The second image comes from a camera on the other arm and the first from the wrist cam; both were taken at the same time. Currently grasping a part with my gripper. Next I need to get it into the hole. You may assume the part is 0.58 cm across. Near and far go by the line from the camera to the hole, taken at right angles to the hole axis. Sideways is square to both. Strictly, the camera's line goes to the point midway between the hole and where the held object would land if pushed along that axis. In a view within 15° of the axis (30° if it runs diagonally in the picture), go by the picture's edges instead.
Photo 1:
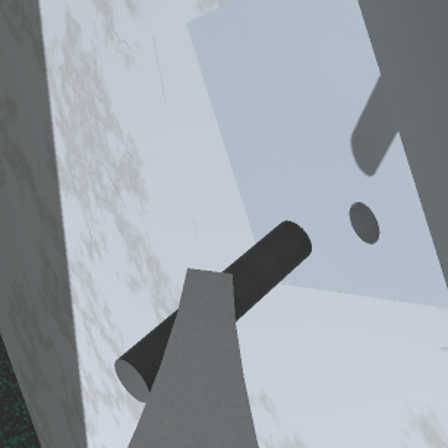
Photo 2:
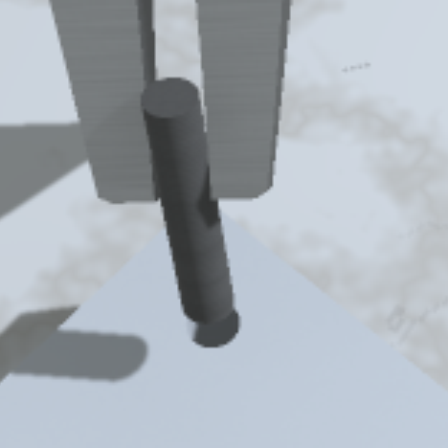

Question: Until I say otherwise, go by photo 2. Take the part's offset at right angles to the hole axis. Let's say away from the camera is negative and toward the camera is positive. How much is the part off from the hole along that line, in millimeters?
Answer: +3 mm
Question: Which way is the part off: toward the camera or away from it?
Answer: Toward the camera, 3 mm.
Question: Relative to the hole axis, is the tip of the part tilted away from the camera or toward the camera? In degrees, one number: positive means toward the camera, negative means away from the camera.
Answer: 14
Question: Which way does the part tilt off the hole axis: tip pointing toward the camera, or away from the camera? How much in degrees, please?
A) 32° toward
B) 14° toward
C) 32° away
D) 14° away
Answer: B
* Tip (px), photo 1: (294, 239)
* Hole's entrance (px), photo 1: (364, 223)
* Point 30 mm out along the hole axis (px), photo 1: (178, 311)
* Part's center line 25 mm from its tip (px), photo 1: (162, 354)
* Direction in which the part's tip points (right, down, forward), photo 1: [0.65, -0.41, 0.65]
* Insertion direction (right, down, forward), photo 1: [0.82, -0.27, 0.51]
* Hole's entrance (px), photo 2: (212, 323)
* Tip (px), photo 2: (208, 304)
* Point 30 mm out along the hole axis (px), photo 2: (174, 188)
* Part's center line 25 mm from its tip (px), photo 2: (176, 134)
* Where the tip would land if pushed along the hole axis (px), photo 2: (219, 344)
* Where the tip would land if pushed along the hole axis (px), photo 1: (350, 213)
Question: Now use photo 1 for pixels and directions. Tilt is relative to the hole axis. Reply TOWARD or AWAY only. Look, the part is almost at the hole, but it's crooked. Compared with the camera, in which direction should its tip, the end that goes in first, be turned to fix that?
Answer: TOWARD
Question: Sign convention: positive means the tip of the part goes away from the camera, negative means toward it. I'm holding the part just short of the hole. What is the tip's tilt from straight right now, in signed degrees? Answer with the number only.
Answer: 7
